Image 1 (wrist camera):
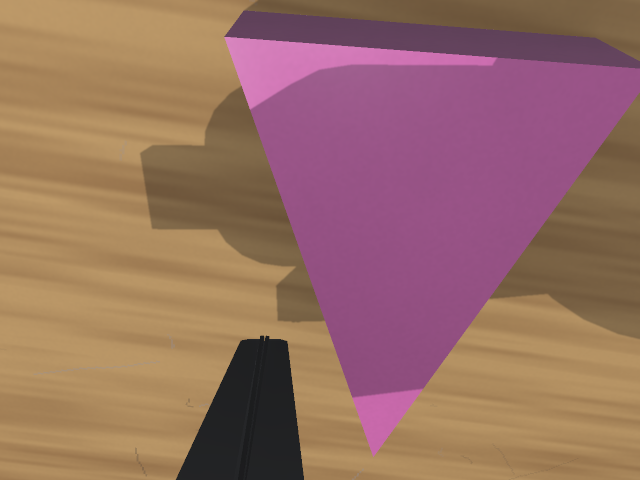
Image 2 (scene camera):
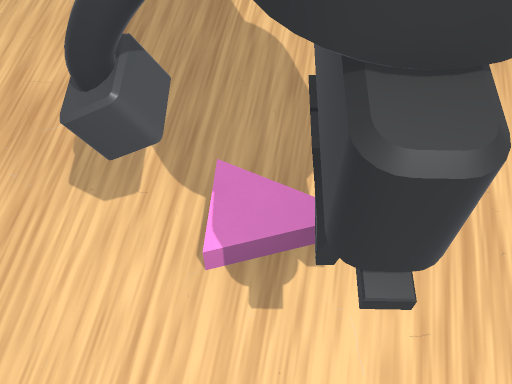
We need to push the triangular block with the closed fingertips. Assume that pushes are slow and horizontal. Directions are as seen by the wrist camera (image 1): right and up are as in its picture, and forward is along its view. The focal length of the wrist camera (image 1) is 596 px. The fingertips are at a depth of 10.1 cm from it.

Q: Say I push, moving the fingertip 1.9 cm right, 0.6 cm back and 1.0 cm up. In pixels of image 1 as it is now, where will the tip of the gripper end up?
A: (380, 296)

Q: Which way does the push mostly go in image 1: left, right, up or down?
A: right

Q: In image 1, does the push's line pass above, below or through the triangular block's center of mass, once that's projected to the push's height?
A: Below it

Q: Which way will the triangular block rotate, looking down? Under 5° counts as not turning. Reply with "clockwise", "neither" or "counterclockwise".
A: counterclockwise
